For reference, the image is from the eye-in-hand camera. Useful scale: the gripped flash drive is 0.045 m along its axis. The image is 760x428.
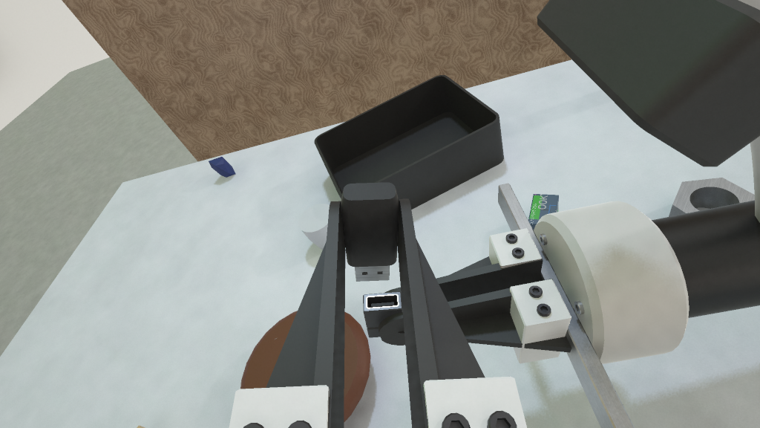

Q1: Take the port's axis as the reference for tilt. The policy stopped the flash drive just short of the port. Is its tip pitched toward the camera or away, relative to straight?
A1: Its tip is pitched away from the camera.
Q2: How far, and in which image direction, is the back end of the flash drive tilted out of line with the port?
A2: 4° to the right
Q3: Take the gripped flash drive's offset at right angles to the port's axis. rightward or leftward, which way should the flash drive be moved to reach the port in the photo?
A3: rightward
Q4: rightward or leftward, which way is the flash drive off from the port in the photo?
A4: leftward
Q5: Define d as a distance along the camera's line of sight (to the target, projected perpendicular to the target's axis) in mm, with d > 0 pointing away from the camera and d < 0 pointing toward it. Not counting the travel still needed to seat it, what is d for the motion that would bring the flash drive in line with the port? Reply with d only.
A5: 3.5
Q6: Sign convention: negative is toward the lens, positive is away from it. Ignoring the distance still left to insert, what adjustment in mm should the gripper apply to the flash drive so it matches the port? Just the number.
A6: 3.5
